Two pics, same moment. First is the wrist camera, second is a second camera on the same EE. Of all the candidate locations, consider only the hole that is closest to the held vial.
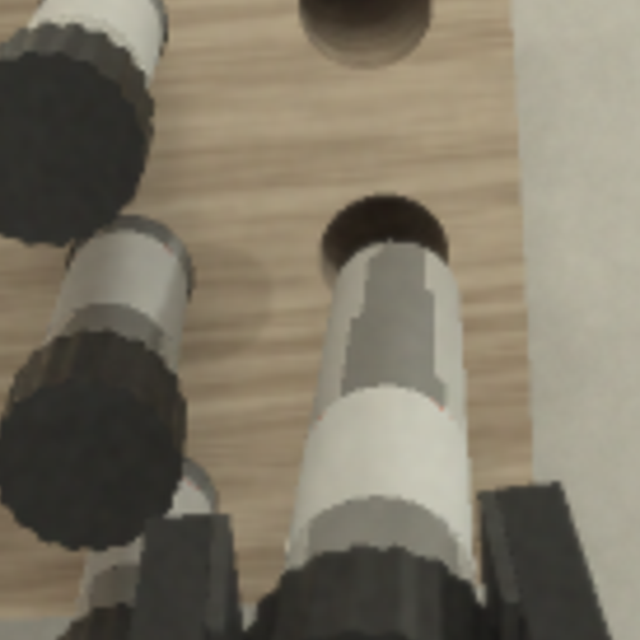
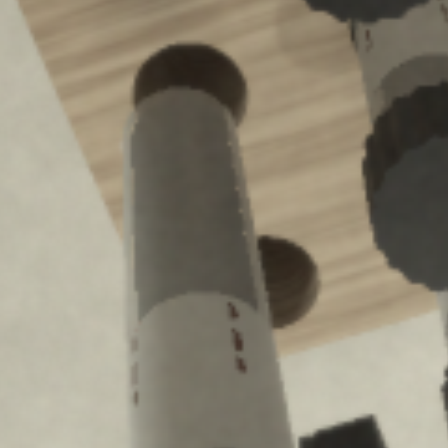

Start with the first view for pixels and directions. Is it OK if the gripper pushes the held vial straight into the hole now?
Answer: No. Swing the held vial's tail end 4° to the right and 4° away from the viewer, pivoting on its leading end. Shift the held vial 0.5 mm to the left and 0.8 mm toward the viewer. Then push it straight in.
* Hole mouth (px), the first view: (384, 256)
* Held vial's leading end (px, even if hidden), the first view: (395, 301)
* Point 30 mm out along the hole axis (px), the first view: (397, 337)
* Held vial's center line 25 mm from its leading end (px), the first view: (391, 367)
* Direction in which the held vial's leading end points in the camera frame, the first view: [0.08, -0.19, 0.98]
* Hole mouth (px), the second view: (190, 96)
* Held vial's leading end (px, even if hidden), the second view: (179, 137)
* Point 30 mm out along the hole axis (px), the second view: (180, 186)
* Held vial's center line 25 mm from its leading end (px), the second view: (188, 225)
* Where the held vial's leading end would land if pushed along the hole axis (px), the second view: (184, 93)
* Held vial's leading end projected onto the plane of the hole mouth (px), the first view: (388, 260)
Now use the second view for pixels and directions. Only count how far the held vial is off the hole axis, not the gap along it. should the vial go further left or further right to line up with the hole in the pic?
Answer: further right
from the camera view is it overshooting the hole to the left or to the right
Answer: to the left
